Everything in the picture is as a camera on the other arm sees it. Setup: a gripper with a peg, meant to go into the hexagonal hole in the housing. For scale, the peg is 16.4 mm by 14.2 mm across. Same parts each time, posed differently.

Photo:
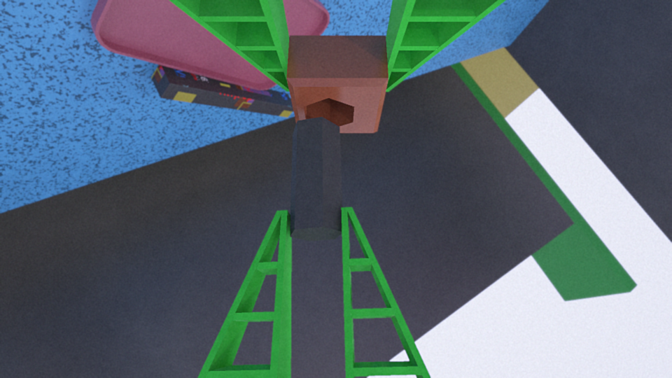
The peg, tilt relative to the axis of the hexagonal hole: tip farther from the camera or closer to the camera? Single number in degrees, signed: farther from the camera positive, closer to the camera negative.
2
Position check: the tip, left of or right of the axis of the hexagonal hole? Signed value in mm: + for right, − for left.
-4
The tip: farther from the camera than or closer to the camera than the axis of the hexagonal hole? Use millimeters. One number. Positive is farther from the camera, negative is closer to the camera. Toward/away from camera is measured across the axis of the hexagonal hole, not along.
2
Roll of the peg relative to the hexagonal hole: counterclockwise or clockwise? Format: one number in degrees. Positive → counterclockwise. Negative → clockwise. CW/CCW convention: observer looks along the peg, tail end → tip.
-17
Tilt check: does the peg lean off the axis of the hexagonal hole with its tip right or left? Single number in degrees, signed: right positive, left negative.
-1
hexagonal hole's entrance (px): (329, 114)

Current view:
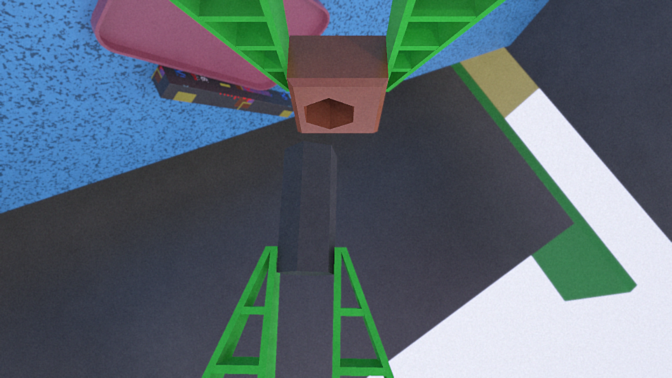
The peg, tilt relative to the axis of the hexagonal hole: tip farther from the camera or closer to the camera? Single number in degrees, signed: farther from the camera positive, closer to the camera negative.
-2
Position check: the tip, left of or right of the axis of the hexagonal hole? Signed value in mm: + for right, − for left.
-5
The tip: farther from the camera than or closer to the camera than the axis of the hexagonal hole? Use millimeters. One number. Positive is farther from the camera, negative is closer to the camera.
-5
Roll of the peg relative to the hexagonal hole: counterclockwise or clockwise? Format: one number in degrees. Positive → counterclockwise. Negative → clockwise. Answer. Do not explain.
12
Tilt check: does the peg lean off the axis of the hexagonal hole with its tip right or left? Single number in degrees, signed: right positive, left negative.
1
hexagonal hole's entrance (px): (329, 114)

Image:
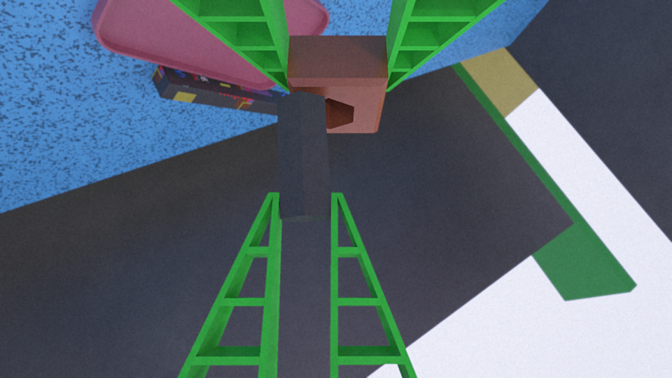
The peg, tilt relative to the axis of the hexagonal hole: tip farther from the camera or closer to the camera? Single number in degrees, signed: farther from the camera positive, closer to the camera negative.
-9
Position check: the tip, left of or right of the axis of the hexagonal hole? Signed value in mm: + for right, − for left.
-9
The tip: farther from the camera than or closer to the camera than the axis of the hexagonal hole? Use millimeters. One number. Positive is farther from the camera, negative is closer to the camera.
-9
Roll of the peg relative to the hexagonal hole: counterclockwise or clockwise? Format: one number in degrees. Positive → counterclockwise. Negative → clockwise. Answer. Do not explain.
-1
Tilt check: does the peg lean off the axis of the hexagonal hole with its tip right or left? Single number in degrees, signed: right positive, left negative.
-4
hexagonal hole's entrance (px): (329, 114)

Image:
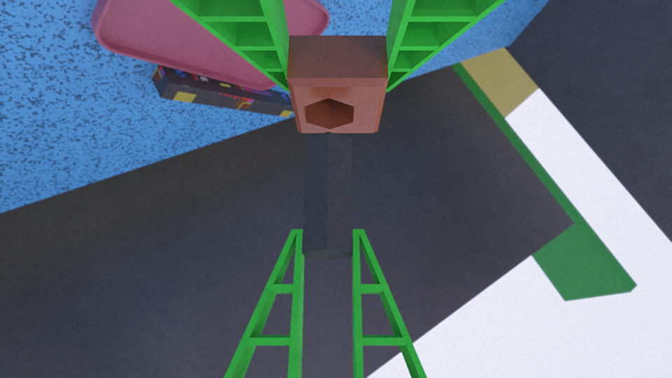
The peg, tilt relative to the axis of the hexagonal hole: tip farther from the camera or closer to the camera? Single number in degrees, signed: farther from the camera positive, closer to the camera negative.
0
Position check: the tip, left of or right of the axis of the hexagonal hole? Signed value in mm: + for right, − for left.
0
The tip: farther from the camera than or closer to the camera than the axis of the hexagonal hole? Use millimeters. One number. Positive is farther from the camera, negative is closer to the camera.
0
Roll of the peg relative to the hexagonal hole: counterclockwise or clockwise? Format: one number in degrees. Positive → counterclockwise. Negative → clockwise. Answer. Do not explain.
0
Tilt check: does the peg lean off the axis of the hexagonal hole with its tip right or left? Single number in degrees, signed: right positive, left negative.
0
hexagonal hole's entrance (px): (329, 114)

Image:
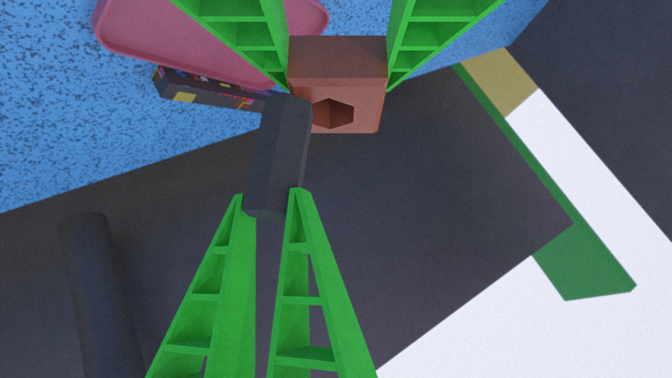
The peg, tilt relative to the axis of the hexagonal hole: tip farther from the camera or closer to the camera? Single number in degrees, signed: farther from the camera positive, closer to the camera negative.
-4
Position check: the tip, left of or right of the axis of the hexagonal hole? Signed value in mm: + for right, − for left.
-13
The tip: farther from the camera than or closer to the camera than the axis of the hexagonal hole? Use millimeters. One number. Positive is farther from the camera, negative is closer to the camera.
-5
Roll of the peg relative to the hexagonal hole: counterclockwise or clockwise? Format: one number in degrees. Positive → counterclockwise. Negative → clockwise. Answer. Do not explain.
0
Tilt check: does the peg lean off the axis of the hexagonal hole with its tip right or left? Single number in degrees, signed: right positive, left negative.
7
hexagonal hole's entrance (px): (329, 114)

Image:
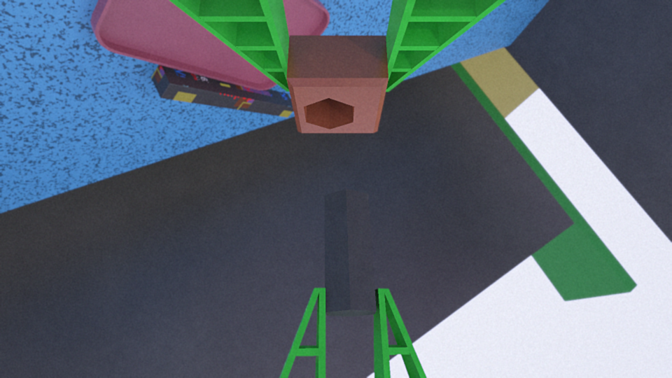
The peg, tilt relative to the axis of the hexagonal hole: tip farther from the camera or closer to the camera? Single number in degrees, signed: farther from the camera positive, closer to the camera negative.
6
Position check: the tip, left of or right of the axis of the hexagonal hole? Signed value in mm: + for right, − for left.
6
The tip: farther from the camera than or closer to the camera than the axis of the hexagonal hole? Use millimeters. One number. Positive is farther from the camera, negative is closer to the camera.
9
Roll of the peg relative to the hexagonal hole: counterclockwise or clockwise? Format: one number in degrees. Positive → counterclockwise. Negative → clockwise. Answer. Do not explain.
2
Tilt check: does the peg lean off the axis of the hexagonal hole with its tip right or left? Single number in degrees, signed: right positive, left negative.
-1
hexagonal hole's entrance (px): (329, 114)

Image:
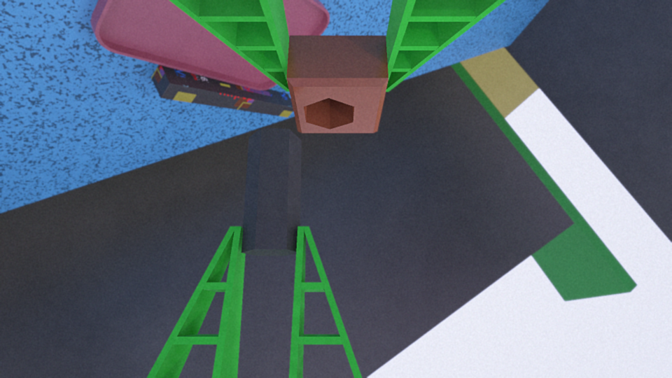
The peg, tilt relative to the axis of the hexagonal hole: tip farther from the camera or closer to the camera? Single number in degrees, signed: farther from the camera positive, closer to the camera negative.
-2
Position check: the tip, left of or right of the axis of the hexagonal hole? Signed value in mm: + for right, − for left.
-17
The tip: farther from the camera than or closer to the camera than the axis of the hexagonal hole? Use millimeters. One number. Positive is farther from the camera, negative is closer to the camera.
-1
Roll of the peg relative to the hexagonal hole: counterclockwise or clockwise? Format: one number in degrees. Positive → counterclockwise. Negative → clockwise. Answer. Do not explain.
20
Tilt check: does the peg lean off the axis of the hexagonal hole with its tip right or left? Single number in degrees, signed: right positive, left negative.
-2
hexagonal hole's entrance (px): (329, 114)

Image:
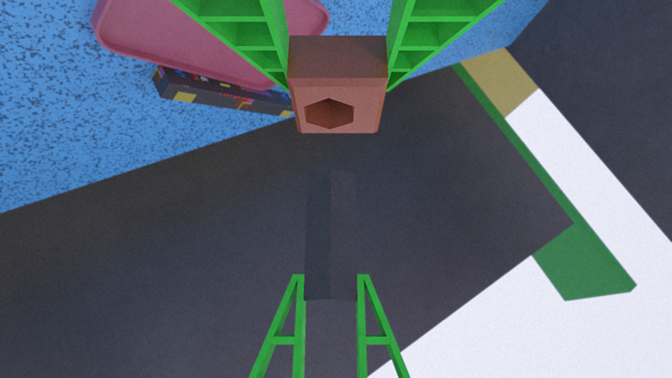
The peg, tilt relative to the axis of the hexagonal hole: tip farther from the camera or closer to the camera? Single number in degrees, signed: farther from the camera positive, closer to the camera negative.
0
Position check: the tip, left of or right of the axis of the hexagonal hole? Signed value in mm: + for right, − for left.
1
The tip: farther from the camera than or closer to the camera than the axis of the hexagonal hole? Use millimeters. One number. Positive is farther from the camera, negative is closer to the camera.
-1
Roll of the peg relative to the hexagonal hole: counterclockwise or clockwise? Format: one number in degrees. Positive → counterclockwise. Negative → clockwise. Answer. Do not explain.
0
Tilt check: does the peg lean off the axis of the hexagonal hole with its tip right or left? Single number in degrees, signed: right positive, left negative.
0
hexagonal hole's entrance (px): (329, 114)
